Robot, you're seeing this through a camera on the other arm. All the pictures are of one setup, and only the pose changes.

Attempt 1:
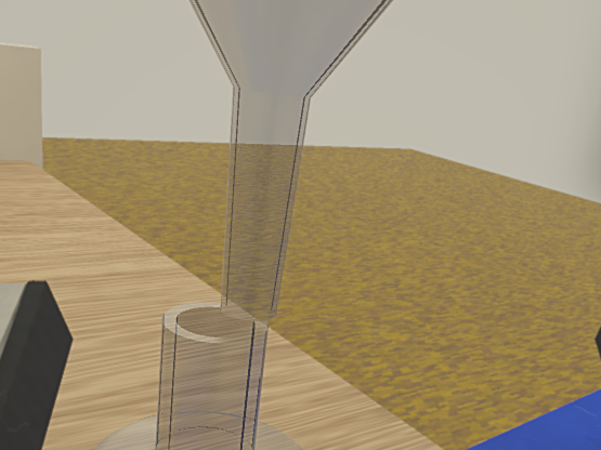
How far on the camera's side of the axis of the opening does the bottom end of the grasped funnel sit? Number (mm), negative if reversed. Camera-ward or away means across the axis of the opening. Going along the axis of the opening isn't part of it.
-0.3
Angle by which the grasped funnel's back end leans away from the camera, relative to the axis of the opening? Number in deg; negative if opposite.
2
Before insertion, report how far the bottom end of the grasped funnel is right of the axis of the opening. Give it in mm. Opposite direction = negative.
5.0
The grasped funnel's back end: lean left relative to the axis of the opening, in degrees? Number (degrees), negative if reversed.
0
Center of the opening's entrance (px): (216, 321)
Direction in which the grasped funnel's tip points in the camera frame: [-0.14, 0.93, 0.34]

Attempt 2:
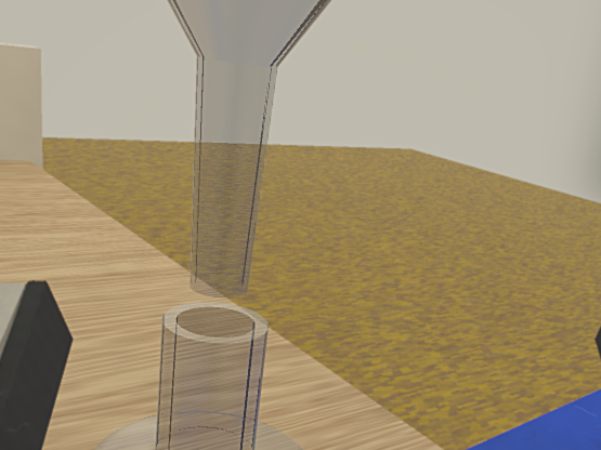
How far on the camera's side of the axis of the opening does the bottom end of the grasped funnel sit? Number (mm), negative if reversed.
0.0
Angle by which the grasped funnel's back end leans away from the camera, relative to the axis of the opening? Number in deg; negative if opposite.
0
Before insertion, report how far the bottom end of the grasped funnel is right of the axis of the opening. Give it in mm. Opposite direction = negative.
0.0
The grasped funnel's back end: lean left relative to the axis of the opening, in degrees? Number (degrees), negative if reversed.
0
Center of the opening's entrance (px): (216, 321)
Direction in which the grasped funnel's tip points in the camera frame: [-0.13, 0.92, 0.37]

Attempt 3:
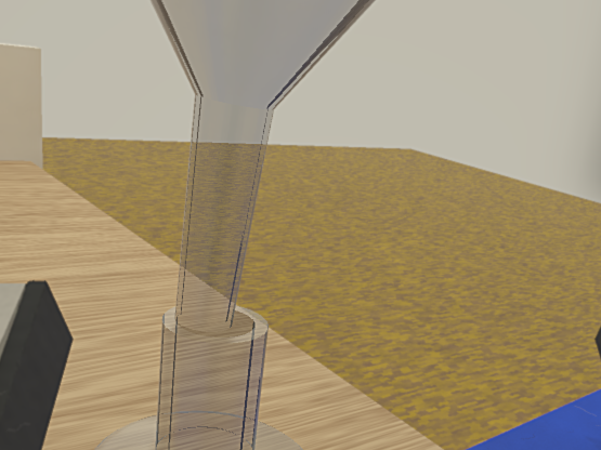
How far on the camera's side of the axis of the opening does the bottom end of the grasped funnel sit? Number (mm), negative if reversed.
1.2
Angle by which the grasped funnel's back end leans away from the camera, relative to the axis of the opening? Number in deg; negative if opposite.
1
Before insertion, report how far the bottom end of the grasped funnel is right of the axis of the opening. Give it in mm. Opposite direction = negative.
-1.9
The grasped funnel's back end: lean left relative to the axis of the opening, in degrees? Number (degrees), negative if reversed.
-3
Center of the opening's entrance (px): (216, 321)
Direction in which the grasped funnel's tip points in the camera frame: [-0.19, 0.92, 0.33]

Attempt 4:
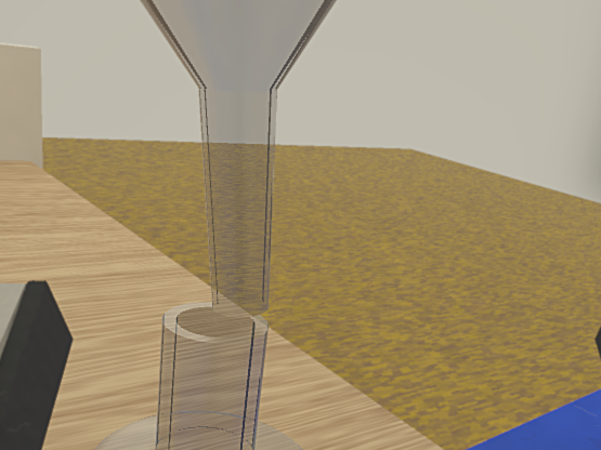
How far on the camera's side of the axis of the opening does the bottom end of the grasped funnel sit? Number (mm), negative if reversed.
-1.5
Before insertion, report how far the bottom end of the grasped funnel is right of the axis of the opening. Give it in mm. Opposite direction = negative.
3.7
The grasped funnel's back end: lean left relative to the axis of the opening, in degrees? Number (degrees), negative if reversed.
6
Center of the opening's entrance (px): (216, 321)
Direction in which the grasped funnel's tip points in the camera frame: [-0.04, 0.93, 0.38]

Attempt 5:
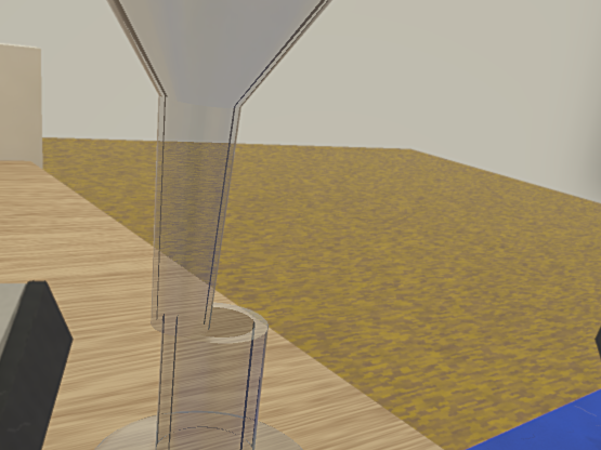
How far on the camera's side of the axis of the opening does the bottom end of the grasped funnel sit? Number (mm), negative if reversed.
2.9
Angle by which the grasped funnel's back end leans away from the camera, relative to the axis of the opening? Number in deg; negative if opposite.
-1
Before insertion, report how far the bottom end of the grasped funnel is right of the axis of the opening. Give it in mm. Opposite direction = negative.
-5.4
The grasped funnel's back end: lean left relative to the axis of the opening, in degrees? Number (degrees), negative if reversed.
-1
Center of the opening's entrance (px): (216, 321)
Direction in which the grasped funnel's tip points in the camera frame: [-0.16, 0.91, 0.38]
